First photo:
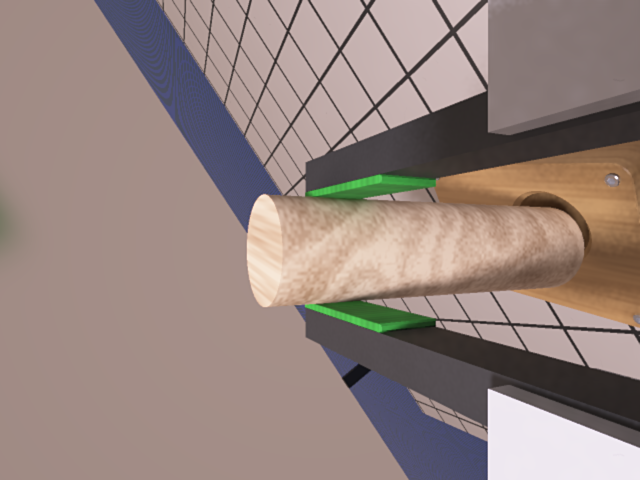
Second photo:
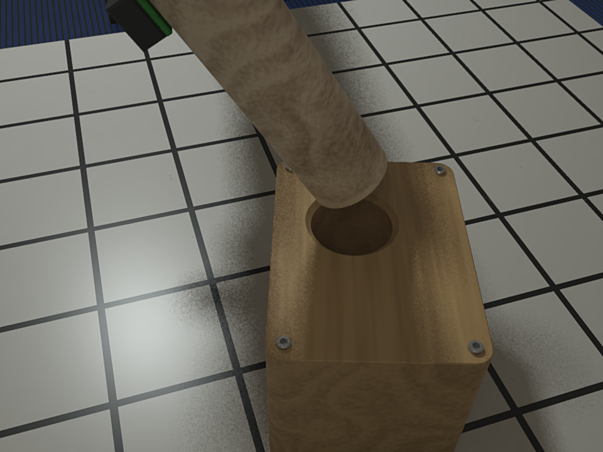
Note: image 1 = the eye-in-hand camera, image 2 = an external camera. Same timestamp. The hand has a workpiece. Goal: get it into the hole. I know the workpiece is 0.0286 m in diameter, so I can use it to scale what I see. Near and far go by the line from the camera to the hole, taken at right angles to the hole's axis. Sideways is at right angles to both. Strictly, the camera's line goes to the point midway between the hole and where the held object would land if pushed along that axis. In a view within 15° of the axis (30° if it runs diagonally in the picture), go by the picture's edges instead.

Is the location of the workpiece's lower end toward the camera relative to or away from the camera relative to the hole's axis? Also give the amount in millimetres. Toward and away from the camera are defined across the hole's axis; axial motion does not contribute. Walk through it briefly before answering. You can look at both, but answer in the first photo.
The first photo: tip at (545, 247), hole at (548, 228)
The second photo: tip at (349, 175), hole at (352, 221)
Let g be the gap along the axis, d the offset away from the first photo's camera, and s the offset downward in the first photo
s ≈ 4.5 mm
In the first photo it looks 5.5 mm out along the axis: 0.75 g + 0.66 d - 0.01 s = 5.5
In the second photo it looks 15.7 mm out along the axis: 0.71 g - 0.47 d + 0.52 s = 15.7
Solving: g = 13.9 mm, d = -7.4 mm
=> Toward, 7.4 mm
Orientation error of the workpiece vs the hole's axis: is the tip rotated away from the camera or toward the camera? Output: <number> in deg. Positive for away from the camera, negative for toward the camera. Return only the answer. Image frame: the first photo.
+21
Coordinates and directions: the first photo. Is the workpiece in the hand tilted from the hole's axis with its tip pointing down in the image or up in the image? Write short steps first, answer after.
Tip at (545, 247)
50 mm back along its center line: (435, 248)
If it were straight, that would be at (449, 330)
The difference has a component of 69.6 px up in the image
At about 3.28 px/mm, that's 69.6 / 3.28 = 21.2 mm
Its back end leans asin(21.2 / 50) = 25° that way, so its tip points down in the image
=> Down
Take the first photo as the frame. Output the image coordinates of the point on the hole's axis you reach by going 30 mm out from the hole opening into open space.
(498, 270)
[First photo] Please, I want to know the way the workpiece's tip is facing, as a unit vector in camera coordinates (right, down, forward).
[0.90, 0.00, 0.43]
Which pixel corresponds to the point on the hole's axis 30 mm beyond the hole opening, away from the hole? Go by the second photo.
(358, 154)
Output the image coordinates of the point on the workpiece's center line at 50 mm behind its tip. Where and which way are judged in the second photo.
(270, 69)
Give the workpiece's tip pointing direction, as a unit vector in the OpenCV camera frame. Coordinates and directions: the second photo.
[0.52, 0.57, 0.64]
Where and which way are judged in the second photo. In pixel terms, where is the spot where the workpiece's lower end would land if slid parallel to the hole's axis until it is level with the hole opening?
(346, 204)
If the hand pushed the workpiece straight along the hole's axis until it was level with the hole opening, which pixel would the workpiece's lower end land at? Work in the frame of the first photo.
(568, 227)
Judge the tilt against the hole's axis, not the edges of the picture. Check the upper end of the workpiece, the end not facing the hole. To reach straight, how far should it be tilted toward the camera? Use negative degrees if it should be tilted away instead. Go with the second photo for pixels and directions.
-7°
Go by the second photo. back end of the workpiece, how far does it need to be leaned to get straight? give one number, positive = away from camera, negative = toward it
+7°
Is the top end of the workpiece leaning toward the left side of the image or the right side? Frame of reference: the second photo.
Left side
